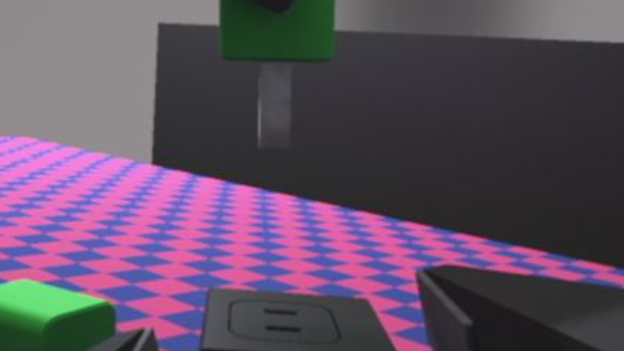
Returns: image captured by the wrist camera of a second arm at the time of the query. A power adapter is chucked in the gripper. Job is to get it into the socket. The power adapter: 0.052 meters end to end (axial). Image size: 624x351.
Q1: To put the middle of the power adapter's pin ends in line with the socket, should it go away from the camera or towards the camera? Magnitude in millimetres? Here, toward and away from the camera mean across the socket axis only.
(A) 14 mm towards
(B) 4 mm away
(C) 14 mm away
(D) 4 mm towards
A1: D
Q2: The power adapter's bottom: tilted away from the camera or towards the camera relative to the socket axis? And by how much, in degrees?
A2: 5° away
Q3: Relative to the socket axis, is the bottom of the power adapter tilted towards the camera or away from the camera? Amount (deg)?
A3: 5° away
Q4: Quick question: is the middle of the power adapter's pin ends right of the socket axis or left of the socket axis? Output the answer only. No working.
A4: Left
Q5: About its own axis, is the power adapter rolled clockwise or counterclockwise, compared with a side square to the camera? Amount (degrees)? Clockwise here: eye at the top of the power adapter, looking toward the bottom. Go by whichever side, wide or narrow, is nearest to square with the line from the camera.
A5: 2° counterclockwise
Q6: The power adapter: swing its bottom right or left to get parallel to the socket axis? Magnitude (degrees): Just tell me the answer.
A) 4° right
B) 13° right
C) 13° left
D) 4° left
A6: D
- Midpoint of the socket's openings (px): (282, 320)
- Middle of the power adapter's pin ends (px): (273, 144)
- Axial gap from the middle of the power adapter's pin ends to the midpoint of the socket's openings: 38 mm
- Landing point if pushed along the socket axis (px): (259, 312)
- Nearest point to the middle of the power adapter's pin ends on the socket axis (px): (298, 148)
